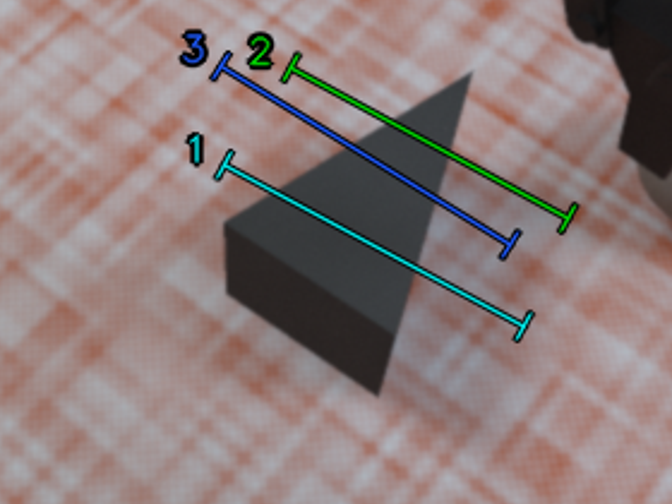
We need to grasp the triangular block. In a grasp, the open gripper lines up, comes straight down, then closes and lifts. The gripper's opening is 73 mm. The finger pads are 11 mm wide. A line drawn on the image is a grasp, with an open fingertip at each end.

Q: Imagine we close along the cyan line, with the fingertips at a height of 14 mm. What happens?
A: It's held firmly, and lifts cleanly.
